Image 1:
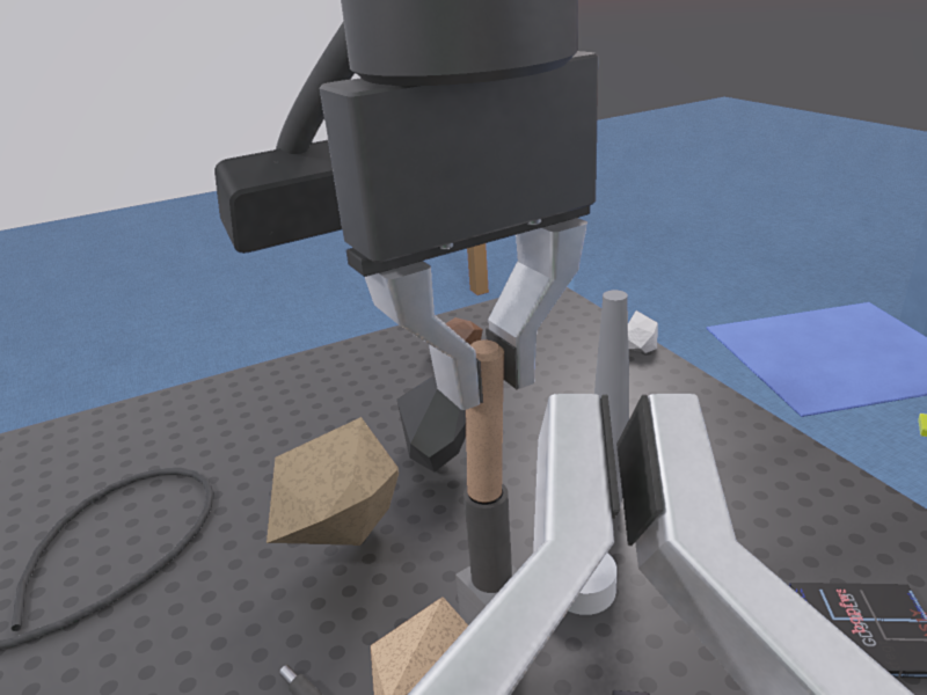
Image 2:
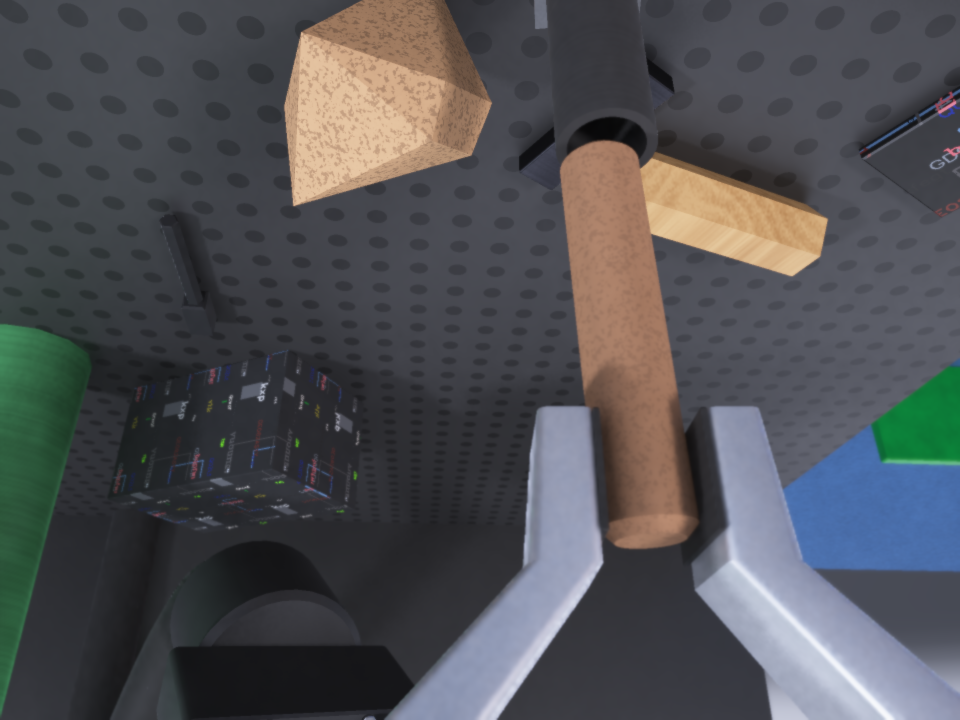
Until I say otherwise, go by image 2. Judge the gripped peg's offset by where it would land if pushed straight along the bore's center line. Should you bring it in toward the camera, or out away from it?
In toward the camera

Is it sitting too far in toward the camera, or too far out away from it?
Too far out away from it

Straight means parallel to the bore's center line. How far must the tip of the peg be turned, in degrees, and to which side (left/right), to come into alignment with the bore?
2 degrees, right

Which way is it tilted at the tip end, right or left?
left

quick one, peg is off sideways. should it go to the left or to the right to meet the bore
to the right

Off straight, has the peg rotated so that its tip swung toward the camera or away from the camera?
Toward the camera

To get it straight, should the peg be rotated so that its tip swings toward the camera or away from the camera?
Away from the camera
